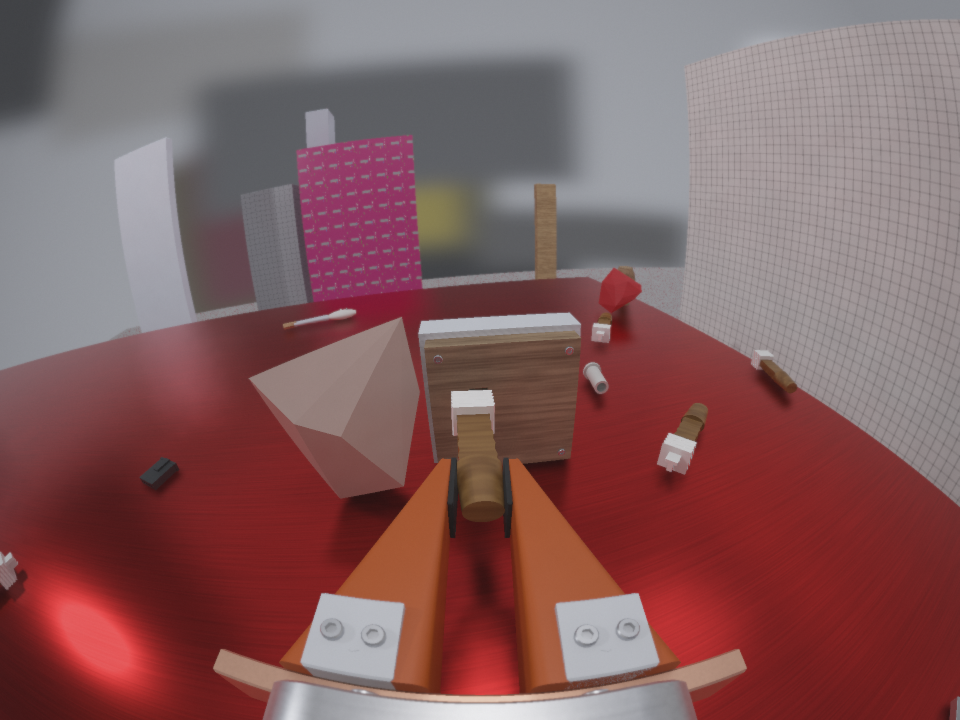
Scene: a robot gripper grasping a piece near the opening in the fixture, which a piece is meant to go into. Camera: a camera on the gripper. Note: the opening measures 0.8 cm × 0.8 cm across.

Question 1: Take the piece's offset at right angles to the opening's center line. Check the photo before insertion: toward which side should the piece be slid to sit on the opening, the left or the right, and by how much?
The right, 3.6 mm
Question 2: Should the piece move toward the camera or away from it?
away
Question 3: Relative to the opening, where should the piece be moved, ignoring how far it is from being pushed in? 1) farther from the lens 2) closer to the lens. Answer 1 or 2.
1
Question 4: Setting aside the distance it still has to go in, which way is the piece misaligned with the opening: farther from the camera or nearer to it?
Nearer
